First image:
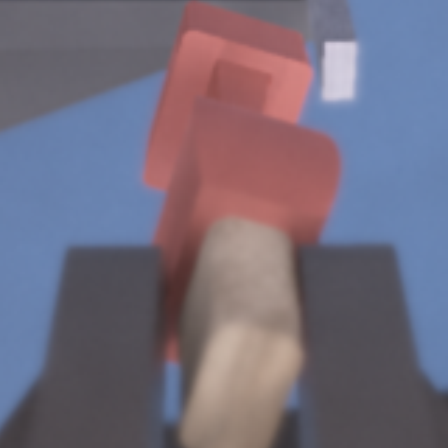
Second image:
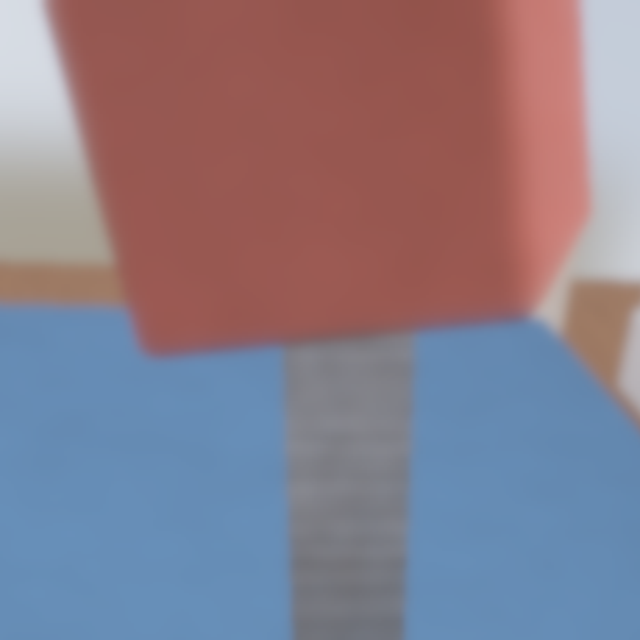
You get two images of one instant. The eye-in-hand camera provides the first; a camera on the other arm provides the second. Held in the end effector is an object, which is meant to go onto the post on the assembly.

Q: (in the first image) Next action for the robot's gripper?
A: Tilt the object's back end 10° away from the camera, pivoting on its leading end. Roll it 18° counterclockwise, as seen from its back end. Shift the object 10 mm right. Then guide it straight on.

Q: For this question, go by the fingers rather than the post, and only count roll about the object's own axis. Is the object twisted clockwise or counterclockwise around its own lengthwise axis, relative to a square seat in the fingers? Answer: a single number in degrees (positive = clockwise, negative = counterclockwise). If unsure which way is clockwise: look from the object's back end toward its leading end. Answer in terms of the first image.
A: 18
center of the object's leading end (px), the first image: (224, 88)
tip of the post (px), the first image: (339, 71)
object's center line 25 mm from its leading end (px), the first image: (229, 195)
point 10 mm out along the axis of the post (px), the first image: (349, 128)
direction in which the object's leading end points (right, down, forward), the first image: [-0.01, -0.46, 0.89]
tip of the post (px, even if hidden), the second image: (348, 254)
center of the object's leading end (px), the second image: (371, 287)
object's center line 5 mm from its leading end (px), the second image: (343, 112)
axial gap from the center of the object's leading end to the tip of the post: 1 mm
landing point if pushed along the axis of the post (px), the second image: (371, 333)
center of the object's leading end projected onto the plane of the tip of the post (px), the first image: (223, 80)

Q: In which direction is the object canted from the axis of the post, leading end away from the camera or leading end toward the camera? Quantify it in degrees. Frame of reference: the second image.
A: 1° toward
